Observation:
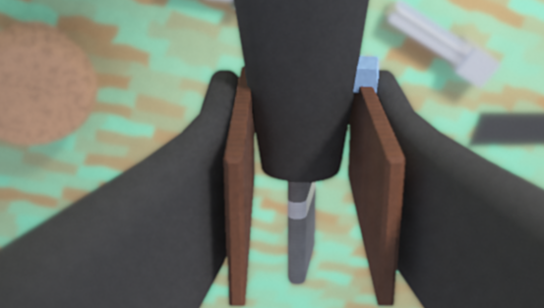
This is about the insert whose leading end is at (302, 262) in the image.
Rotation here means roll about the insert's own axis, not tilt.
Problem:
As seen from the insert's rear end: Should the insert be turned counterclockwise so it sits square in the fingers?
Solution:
Yes
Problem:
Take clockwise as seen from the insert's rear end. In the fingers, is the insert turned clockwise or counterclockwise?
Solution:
Clockwise
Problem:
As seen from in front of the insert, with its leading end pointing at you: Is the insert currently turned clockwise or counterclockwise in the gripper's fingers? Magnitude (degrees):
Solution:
11° counterclockwise
